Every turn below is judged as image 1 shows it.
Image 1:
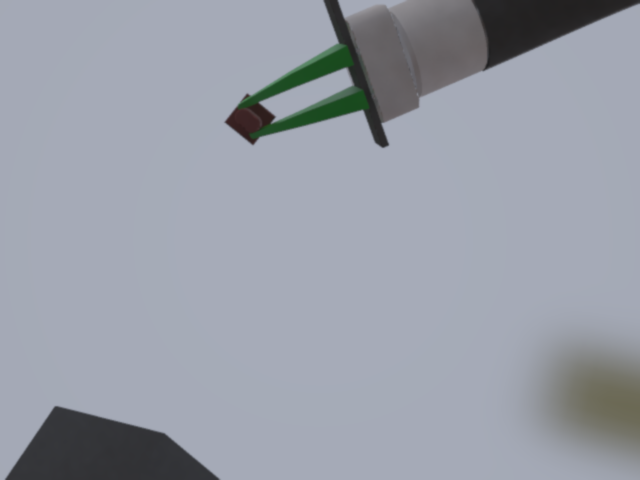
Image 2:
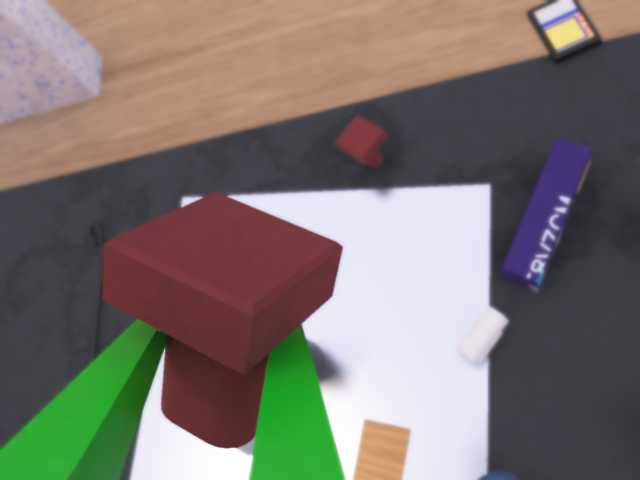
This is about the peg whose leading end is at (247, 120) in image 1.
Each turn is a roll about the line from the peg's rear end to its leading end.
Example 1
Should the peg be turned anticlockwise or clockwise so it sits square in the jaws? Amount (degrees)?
clockwise, 29°
